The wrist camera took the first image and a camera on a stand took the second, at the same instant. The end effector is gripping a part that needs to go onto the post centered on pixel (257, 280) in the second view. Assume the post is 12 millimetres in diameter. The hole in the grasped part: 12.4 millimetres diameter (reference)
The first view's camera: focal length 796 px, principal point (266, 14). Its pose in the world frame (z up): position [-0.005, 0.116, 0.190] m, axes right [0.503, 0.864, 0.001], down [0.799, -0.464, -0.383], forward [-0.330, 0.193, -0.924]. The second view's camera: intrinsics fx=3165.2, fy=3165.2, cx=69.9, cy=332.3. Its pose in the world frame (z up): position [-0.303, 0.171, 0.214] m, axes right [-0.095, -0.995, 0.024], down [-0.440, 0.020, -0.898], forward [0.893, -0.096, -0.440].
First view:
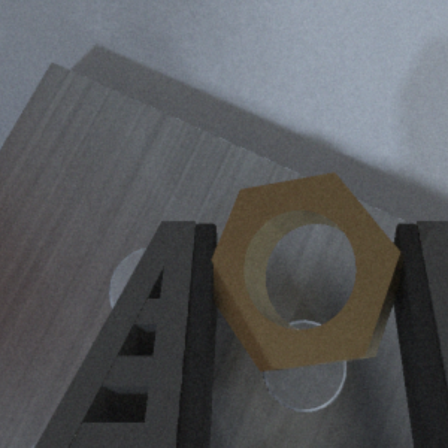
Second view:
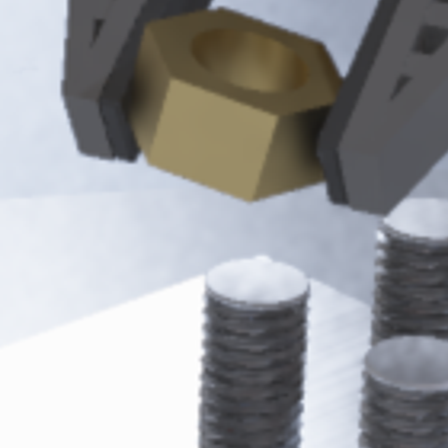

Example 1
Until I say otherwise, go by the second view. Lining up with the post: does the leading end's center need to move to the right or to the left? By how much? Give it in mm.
Right, 4 mm
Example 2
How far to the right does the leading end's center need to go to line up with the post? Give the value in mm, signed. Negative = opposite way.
4
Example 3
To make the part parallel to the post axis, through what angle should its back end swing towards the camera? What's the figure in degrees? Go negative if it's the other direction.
-6
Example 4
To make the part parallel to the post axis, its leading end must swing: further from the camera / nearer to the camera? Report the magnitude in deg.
Nearer, 6 degrees
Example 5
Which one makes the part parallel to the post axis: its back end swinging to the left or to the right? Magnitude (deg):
Left, 12 degrees
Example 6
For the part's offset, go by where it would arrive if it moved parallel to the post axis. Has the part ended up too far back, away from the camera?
No
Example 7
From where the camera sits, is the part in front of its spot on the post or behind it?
in front
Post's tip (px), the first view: (304, 365)
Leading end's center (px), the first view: (315, 276)
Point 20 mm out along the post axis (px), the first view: (312, 369)
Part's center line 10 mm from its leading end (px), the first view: (299, 268)
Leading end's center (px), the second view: (223, 146)
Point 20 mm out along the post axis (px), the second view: (266, 106)
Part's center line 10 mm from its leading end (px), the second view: (249, 61)
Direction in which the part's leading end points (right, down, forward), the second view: [-0.23, 0.82, 0.52]
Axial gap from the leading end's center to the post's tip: 19 mm
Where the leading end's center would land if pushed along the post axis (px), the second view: (215, 316)
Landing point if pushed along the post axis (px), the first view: (307, 287)
